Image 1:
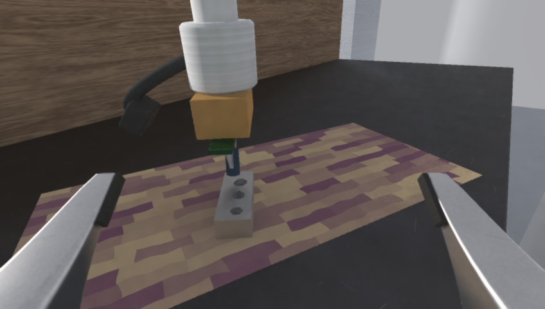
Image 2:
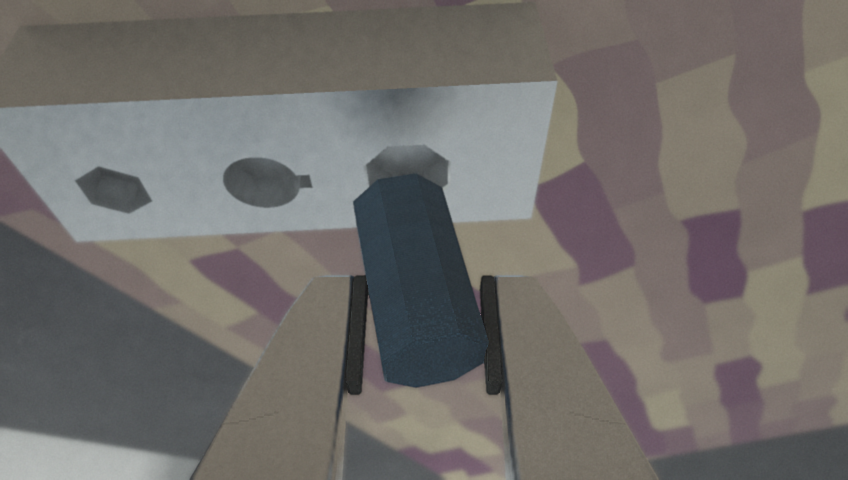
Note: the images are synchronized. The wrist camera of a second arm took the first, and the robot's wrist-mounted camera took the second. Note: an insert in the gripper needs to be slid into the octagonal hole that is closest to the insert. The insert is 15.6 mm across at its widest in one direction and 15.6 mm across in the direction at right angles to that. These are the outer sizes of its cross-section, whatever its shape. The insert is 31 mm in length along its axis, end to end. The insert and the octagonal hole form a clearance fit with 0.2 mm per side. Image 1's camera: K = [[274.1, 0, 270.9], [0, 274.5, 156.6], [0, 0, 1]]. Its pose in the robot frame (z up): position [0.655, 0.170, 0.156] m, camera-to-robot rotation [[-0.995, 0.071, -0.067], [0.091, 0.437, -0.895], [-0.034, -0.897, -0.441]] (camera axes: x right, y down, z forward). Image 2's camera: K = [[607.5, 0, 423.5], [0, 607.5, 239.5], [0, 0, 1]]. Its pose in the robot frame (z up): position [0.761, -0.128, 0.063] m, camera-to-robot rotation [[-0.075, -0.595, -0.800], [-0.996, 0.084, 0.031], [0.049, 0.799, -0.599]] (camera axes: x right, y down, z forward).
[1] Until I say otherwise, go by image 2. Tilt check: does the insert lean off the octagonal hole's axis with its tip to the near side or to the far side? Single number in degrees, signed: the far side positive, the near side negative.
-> 0
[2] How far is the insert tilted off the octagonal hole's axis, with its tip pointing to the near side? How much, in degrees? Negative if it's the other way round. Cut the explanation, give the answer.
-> 0
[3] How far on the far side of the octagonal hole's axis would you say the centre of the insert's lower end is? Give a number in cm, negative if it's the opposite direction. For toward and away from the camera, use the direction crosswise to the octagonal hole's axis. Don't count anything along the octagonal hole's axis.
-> -0.7
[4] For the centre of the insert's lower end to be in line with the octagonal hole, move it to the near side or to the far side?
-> far side
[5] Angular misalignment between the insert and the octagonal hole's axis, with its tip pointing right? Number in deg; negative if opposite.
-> -9
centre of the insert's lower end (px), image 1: (233, 174)
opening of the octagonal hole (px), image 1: (240, 182)
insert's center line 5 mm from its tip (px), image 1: (233, 170)
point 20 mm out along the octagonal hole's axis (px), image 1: (238, 167)
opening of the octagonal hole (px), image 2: (408, 176)
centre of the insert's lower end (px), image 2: (398, 204)
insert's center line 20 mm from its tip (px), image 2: (421, 300)
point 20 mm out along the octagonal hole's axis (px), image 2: (411, 259)
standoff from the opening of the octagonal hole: 1.3 cm
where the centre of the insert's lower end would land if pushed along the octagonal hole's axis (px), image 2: (396, 152)
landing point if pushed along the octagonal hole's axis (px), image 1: (234, 183)
